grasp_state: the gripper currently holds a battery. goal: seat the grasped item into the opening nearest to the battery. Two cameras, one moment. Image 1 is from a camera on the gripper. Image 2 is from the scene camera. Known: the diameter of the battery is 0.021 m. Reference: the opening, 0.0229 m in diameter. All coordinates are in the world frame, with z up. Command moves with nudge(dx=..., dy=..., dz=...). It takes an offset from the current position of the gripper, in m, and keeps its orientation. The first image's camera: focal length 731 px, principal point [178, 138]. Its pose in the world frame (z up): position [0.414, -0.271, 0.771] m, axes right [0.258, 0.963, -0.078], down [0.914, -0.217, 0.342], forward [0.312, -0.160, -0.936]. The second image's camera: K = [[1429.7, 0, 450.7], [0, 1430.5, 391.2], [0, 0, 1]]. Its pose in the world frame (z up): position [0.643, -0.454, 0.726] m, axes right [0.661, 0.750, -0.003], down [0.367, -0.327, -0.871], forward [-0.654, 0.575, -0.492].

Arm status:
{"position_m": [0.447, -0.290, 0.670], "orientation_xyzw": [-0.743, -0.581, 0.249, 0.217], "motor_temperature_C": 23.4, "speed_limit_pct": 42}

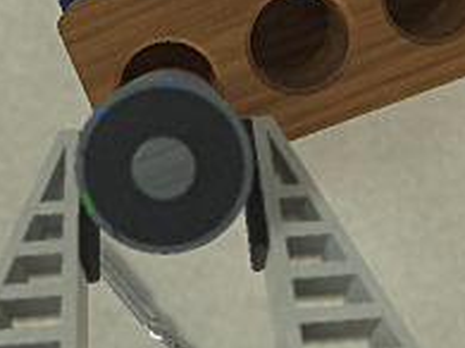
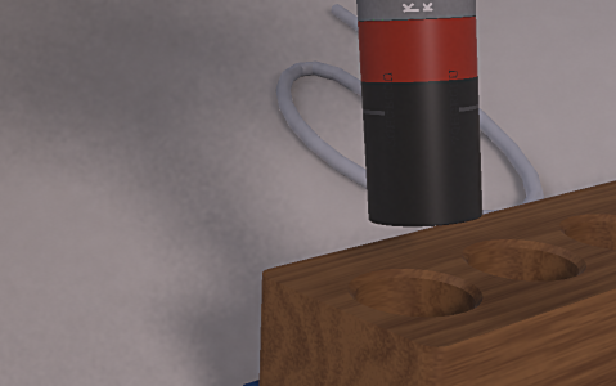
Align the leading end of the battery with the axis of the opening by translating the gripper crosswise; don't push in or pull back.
nudge(dx=-0.002, dy=0.000, dz=0.000)

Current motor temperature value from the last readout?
23.4 C
